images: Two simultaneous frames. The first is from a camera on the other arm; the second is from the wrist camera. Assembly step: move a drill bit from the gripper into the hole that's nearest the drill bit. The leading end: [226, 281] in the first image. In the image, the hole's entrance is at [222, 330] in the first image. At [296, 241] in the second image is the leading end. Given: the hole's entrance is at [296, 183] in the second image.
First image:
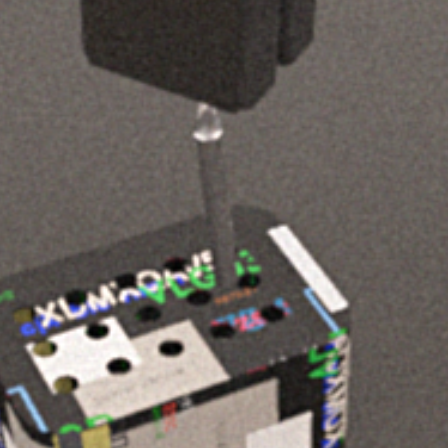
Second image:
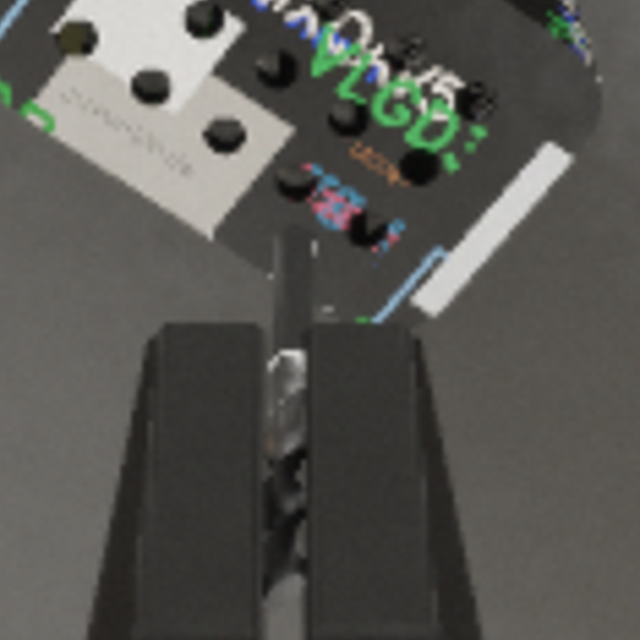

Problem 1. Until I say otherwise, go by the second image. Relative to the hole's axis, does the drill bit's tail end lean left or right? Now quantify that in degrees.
Left, 0.7°
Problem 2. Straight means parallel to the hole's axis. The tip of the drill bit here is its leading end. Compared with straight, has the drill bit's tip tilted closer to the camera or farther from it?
Farther from the camera.
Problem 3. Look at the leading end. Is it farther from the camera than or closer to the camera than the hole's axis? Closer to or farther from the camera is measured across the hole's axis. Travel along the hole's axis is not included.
Farther
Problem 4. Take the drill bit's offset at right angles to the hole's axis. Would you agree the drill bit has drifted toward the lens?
No
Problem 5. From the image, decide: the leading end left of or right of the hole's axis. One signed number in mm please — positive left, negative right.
0.0
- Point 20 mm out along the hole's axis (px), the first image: [218, 222]
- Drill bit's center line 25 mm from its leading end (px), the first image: [207, 132]
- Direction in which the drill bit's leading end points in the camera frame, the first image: [0.08, 0.67, 0.74]
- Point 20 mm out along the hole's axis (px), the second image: [295, 288]
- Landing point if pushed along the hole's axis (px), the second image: [296, 192]
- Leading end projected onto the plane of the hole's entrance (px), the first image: [228, 332]
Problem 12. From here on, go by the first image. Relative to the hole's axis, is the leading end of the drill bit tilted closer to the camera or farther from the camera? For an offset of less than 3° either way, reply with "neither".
neither
